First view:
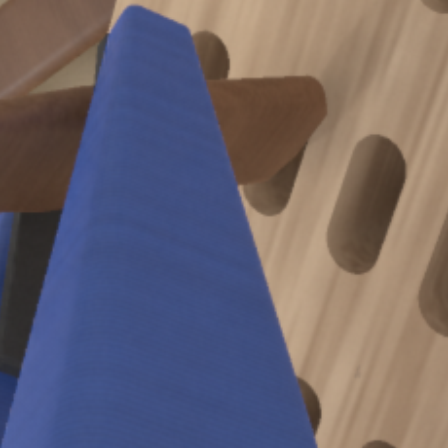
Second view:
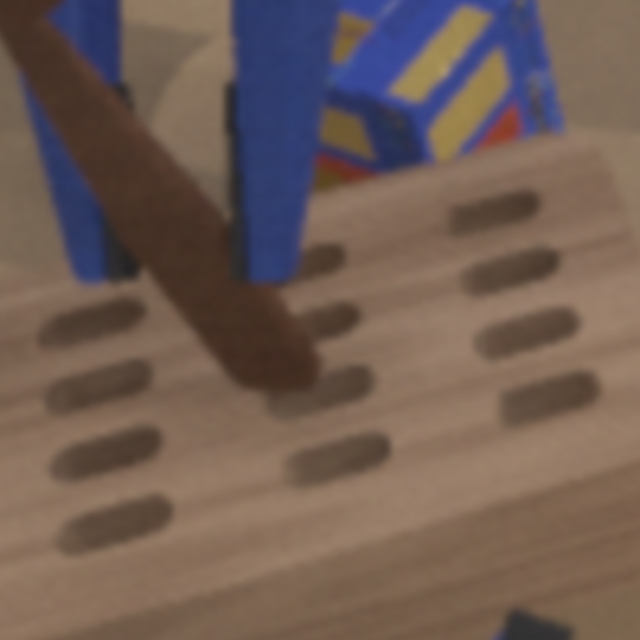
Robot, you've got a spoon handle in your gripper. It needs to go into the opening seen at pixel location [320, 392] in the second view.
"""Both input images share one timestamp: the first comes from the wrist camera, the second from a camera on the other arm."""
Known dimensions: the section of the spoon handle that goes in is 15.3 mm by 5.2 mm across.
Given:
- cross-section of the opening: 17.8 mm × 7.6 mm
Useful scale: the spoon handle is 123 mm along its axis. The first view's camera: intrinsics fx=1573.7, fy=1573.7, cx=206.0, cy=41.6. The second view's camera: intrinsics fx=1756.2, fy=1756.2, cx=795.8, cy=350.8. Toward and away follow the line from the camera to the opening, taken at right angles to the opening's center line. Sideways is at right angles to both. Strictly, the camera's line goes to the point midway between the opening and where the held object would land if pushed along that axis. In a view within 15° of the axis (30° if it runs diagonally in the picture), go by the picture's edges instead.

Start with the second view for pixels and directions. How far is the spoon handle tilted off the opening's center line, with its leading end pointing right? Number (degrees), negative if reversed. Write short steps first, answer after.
Leading end at [288, 384]
50 mm back along its center line: [141, 186]
If it were straight, that would be at [186, 170]
The difference has a component of 47.1 px left
At about 7.6 px/mm, that's 47.1 / 7.6 = 6.2 mm
Its back end leans asin(6.2 / 50) = 7° that way, so its leading end points right
=> 7
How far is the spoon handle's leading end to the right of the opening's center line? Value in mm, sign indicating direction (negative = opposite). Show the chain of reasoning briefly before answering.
Leading end at [288, 384], opening at [320, 392]
Gap along the axis ≈ 0.7 mm
Pushed straight in, it lands at [289, 386]
Its miss has a component of 26.0 px left
Scale that way ≈ 6.47 px/mm
Offset = 26.0 / 6.47 = 4.0 mm
=> -4.0
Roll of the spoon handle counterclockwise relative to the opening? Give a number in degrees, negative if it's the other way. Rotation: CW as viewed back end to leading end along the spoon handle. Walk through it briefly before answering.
Across its leading end, its midline runs from [260, 387] to [315, 380]
Matched to the opening, that would run from [260, 394] to [315, 374]
So it's rolled about 16° clockwise
=> -16
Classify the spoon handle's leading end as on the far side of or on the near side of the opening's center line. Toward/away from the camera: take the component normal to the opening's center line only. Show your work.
The second view: leading end at [288, 384], opening at [320, 392]
The first view: leading end at [302, 127], opening at [277, 149]
Let g be the gap along the axis, d the offset away from the second view's camera, and s the offset to the right in the second view
s ≈ -4.0 mm
In the second view it looks 3.2 mm out along the axis: 0.64 g + 0.77 d + 0.01 s = 3.2
In the first view it looks -3.5 mm out along the axis: 0.64 g - 0.66 d + 0.39 s = -3.5
Solving: g = 0.7 mm, d = 3.6 mm
=> far side
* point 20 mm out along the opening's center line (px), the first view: [166, 180]
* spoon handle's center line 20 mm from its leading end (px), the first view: [196, 137]
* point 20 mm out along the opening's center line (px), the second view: [285, 315]
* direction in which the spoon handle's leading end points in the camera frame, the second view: [0.16, 0.56, 0.81]
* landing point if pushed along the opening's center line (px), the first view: [305, 126]
